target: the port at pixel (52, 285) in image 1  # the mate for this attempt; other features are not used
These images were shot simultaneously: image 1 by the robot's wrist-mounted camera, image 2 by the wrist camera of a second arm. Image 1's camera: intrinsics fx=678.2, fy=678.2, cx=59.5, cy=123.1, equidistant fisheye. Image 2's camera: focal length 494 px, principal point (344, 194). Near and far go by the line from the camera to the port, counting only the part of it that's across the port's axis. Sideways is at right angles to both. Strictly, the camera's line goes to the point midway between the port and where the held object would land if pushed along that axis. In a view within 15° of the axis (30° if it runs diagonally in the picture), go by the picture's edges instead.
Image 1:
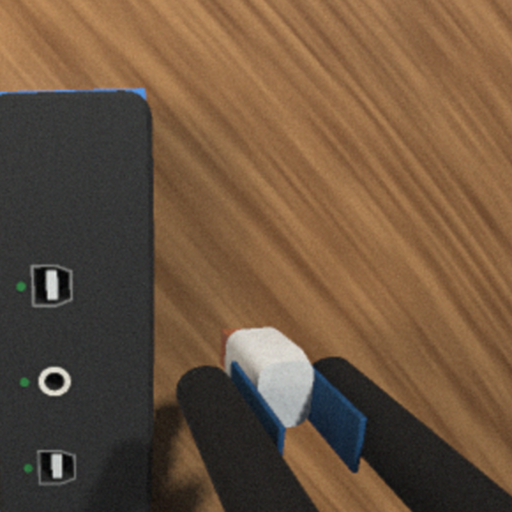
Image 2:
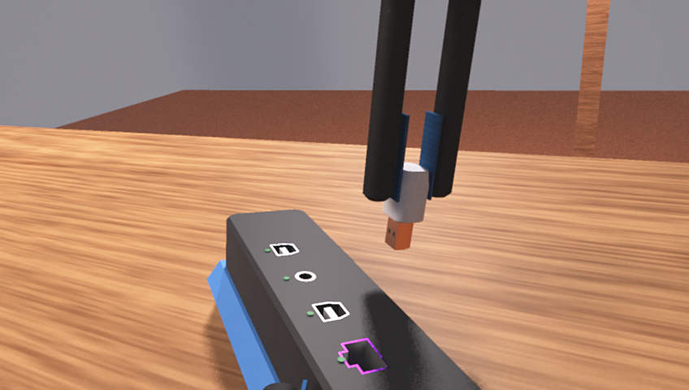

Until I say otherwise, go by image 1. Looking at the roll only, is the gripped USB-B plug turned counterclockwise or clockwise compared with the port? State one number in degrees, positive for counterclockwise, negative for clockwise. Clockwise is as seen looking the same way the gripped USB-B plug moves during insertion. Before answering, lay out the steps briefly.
Across its tip, its midline runs from (220, 346) to (251, 344)
Matched to the port, that would run from (220, 346) to (251, 343)
So it's rolled about 1° clockwise
Answer: -1

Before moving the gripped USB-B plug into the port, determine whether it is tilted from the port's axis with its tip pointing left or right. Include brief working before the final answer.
Tip at (236, 345)
30 mm back along its center line: (282, 392)
If it were straight, that would be at (276, 395)
The difference has a component of 6.8 px right
At about 5.5 px/mm, that's 6.8 / 5.5 = 1.2 mm
Its rear end leans asin(1.2 / 30) = 2° that way, so its tip points left
Answer: left

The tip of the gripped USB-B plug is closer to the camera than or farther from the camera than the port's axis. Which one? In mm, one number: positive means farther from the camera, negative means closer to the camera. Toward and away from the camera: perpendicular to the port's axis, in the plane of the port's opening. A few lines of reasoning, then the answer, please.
Image 1: tip at (236, 345), port at (52, 285)
Image 2: tip at (397, 246), port at (284, 249)
Let g be the gap along the axis, d the offset away from image 1's camera, and s the offset to the right in image 1
s ≈ 31.6 mm
In image 1 it looks 12.2 mm out along the axis: 0.24 g + 0.87 d - 0.44 s = 12.2
In image 2 it looks 2.7 mm out along the axis: 0.91 g - 0.31 d + 0.28 s = 2.7
Solving: g = 3.2 mm, d = 29.1 mm
Answer: 29.1
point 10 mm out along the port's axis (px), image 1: (51, 297)
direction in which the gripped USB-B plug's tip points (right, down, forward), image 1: [-0.04, 0.02, 1.00]
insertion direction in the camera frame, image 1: [0.00, 0.00, 1.00]
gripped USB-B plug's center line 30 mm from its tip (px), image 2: (409, 170)
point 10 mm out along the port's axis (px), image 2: (286, 224)
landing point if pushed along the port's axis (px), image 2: (396, 253)
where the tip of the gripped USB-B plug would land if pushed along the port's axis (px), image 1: (232, 340)

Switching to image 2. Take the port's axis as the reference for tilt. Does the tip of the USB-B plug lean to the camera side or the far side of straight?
It leans to the camera side, by 2°.

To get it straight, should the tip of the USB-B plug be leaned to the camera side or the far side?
Lean it 2° to the far side.
